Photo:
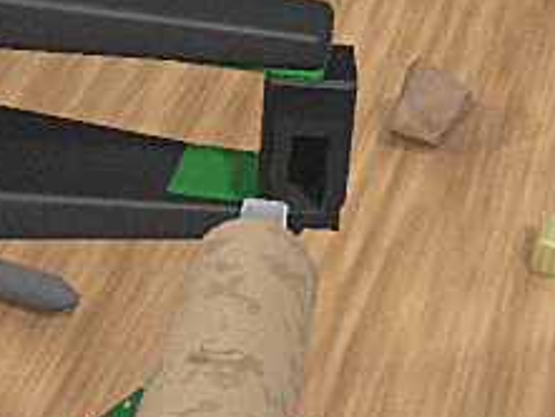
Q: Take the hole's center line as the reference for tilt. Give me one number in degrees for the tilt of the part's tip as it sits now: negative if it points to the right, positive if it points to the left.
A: -6°
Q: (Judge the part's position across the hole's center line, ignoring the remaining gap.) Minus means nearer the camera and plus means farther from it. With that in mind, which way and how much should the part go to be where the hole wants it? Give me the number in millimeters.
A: +4 mm
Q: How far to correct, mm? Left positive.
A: -6 mm
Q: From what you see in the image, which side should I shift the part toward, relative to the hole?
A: The right
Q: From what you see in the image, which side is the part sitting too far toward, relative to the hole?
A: The left
